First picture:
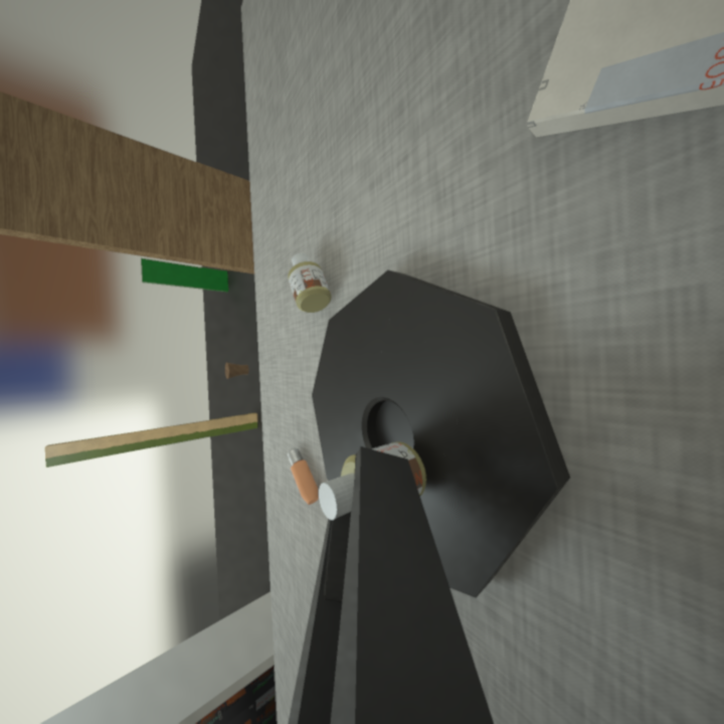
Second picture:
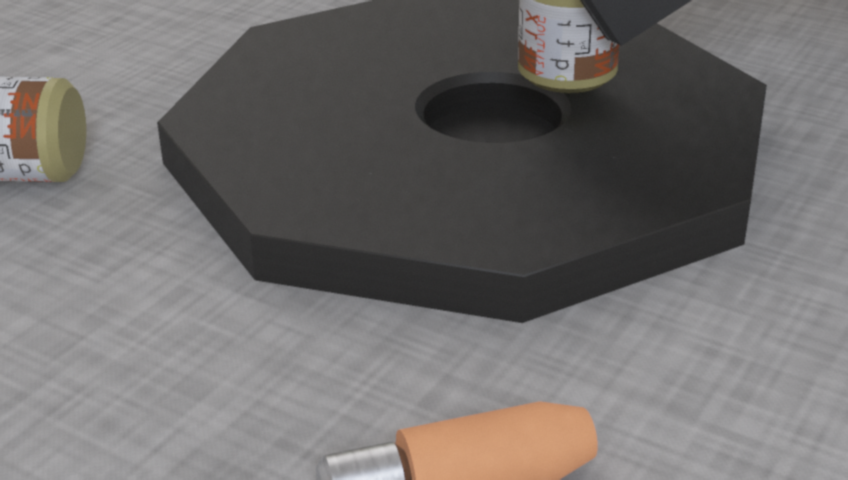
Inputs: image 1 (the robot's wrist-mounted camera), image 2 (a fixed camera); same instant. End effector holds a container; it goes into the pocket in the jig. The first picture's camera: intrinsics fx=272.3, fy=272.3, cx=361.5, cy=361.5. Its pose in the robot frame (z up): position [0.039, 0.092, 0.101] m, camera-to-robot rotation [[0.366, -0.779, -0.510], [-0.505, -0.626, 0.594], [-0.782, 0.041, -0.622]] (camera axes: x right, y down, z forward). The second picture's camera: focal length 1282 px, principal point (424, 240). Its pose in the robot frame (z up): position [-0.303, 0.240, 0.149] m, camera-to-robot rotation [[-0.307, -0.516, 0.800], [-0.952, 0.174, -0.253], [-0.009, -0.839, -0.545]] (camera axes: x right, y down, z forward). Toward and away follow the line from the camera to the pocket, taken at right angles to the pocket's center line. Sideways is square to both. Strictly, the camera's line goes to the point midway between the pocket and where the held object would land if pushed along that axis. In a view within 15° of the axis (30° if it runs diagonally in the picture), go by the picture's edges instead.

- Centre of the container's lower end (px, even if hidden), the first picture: (407, 468)
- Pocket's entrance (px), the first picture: (385, 434)
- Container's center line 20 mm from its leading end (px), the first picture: (371, 483)
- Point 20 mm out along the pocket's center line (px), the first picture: (351, 444)
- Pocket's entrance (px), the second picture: (492, 105)
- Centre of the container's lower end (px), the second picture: (567, 74)
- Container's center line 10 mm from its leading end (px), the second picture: (569, 35)
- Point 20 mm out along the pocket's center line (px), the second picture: (494, 26)
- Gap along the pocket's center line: 3.7 mm
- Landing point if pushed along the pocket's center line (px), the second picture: (566, 88)
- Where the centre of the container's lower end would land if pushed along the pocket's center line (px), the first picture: (412, 466)

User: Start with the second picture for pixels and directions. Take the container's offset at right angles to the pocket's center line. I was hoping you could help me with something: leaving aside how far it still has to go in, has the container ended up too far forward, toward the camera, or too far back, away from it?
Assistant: back

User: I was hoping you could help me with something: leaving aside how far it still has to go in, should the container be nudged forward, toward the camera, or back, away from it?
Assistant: forward

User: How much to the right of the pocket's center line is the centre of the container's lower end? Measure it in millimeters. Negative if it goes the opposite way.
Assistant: 17.3

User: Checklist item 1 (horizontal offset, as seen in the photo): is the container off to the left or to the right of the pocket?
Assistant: Right
